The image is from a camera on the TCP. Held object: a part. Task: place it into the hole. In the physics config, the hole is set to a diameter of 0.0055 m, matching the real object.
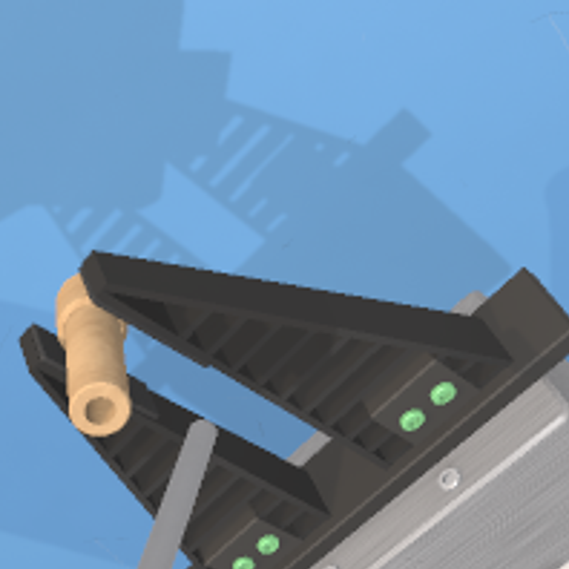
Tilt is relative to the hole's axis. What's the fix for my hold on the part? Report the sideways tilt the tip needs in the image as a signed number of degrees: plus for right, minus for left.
-17°
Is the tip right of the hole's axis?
yes
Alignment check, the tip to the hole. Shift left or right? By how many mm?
left, 16.5 mm
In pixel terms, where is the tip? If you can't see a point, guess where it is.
[203, 430]
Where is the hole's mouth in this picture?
[100, 411]
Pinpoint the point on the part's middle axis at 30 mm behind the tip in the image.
[165, 538]
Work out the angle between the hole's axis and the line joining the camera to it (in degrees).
32 degrees
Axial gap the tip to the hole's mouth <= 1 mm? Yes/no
no
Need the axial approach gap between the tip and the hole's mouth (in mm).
6.2 mm
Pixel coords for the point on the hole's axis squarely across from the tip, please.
[102, 431]
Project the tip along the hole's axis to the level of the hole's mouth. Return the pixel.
[199, 410]
